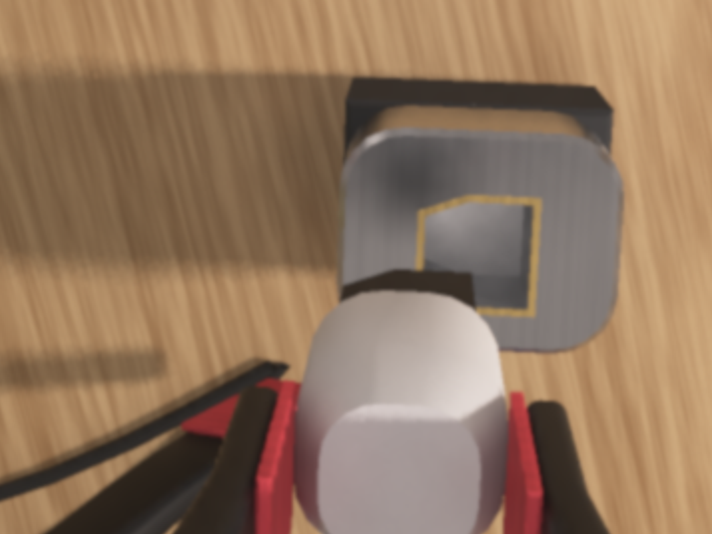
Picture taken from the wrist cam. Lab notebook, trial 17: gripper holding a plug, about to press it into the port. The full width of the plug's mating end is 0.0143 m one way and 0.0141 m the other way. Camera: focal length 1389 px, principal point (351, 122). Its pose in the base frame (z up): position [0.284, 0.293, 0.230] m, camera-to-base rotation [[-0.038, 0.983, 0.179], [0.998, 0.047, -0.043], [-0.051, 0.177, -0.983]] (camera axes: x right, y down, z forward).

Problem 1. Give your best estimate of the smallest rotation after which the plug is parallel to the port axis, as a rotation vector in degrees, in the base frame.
[0, 0, 0]
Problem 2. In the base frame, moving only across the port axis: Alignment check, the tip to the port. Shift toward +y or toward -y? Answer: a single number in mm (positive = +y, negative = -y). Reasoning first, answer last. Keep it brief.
Move to the right ≈ 9.3 mm, along [-0.10, 1.00, 0.00]
Move further from the camera ≈ 2.5 mm, along [1.00, 0.10, 0.00]
y: 9.3 × 1.0 + 2.5 × 0.1 = 9.6 mm
So: 9.6
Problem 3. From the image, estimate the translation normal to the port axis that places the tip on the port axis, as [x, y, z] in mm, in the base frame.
[1.6, 9.5, 0.0]
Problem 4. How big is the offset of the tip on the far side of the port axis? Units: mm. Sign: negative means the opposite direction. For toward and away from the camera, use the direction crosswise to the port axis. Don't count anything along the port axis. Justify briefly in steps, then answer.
Tip at (404, 330), port at (477, 255)
Gap along the axis ≈ 38.1 mm
Pushed straight in, it lands at (408, 241)
Its miss has a component of 17.5 px nearer to the camera
Scale that way ≈ 7.03 px/mm
Offset = 17.5 / 7.03 = 2.5 mm
So: -2.5
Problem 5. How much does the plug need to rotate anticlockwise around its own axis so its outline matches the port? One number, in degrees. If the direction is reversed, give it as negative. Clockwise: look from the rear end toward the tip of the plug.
0
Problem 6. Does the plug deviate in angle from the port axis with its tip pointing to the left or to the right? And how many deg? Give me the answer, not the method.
0 deg
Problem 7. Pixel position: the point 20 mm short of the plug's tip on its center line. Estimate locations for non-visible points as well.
(402, 398)
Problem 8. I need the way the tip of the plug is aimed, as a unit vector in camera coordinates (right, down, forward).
[0.05, -0.18, 0.98]
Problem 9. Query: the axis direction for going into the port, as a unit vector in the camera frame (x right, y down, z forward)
[0.05, -0.18, 0.98]
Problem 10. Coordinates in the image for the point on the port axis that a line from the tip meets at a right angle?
(490, 348)
